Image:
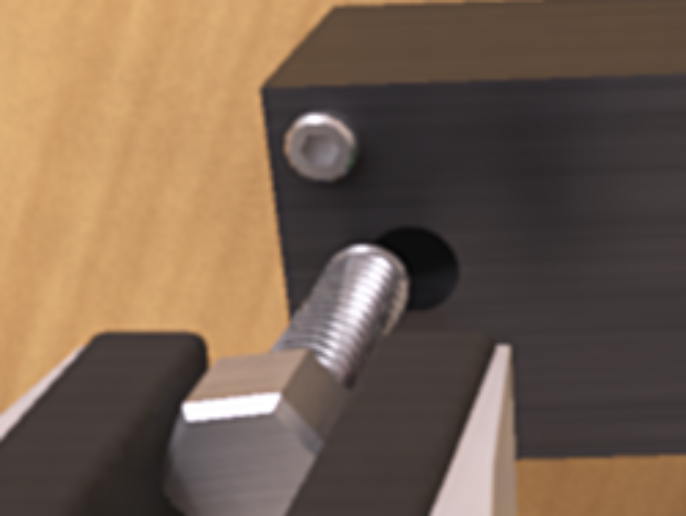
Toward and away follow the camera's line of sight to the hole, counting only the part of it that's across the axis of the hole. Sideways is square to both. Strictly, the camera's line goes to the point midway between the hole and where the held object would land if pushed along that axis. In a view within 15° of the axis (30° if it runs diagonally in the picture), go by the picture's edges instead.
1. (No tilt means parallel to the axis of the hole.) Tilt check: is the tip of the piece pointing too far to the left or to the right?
right

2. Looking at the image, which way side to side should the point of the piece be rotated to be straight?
Left

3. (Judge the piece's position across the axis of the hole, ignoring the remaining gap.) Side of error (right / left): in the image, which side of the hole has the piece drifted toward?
Left

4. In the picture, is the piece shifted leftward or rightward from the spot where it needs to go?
It's shifted leftward.
